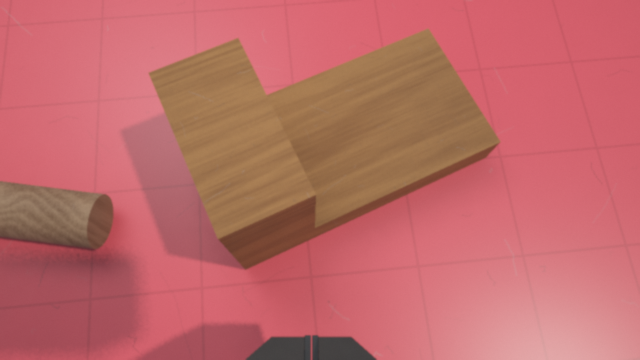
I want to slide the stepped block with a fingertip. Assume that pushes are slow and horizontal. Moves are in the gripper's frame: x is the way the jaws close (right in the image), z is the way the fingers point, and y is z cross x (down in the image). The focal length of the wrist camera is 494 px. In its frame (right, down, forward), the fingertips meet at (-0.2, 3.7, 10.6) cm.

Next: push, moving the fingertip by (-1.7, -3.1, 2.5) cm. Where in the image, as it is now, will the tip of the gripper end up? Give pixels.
(240, 174)

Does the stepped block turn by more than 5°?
Yes.

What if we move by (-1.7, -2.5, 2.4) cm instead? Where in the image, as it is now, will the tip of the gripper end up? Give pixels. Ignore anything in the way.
(241, 198)

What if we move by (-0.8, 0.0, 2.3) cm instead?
(278, 290)
